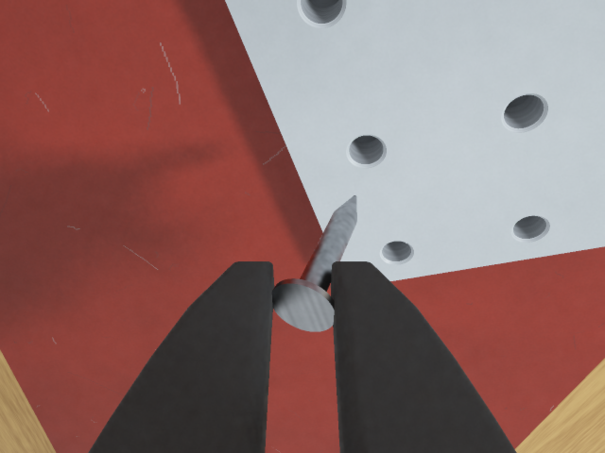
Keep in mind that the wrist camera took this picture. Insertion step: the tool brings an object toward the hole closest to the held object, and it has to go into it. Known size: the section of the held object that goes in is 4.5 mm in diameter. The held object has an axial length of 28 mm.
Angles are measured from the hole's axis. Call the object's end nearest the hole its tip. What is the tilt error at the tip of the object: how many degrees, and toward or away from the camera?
3° away from the camera
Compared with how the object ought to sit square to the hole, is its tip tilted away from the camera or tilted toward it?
Away from the camera
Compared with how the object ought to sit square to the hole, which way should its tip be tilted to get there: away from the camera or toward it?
Toward it
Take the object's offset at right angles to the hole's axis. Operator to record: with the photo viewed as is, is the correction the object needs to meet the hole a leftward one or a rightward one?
Rightward
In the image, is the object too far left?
Yes
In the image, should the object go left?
No
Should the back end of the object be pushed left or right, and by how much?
Right, 16°
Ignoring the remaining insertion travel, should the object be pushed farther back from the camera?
Yes.
